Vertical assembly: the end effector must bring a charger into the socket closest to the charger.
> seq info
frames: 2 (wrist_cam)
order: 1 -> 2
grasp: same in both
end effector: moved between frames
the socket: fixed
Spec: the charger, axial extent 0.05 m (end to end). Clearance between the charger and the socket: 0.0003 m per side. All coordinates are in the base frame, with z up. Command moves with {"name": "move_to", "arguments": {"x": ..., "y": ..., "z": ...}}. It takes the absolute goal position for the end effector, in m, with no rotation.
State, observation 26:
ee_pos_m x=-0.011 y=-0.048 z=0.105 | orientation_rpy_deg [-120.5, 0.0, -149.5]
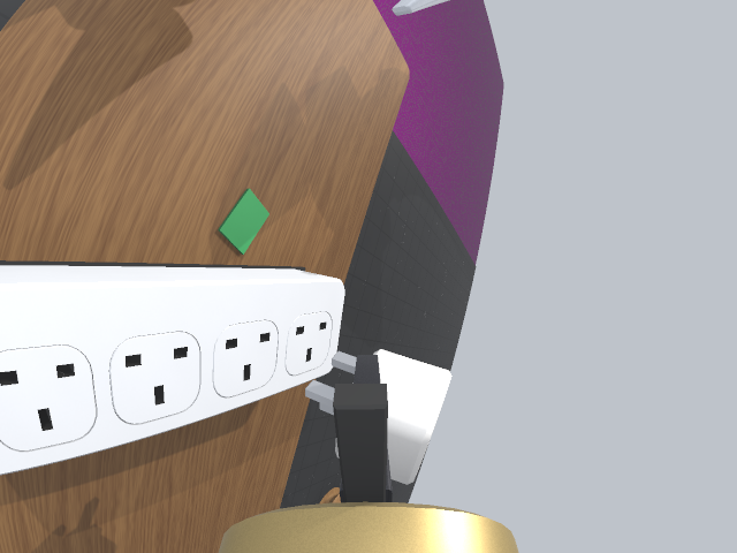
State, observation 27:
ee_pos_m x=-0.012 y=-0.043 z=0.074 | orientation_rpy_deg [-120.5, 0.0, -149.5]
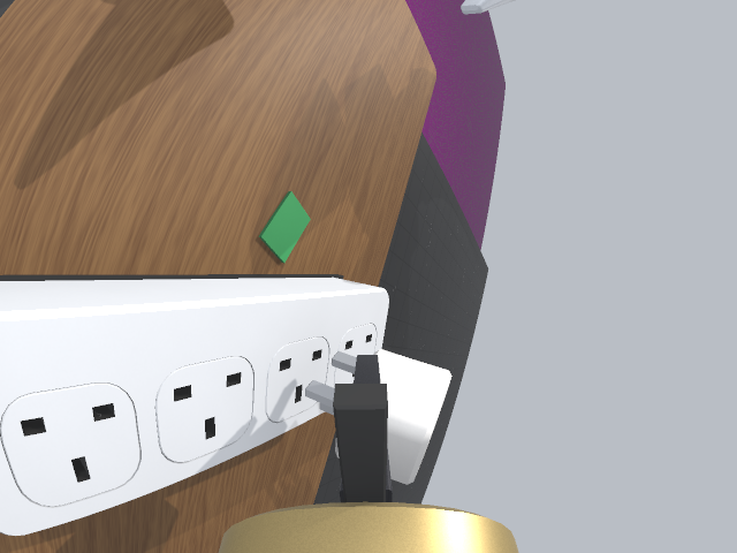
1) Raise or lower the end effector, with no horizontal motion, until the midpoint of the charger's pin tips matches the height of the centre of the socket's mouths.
{"name": "move_to", "arguments": {"x": -0.012, "y": -0.043, "z": 0.062}}

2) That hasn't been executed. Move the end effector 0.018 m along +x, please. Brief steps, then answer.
Now at x=-0.012 y=-0.043 z=0.074
Move by x=0.018 y=0.000 z=0.000
x: -0.012 + 0.018 = 0.006
y: -0.043 + 0.000 = -0.043
z: 0.074 + 0.000 = 0.074
Final answer: {"name": "move_to", "arguments": {"x": 0.006, "y": -0.043, "z": 0.074}}

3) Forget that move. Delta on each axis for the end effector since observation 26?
x=-0.001 y=0.005 z=-0.031
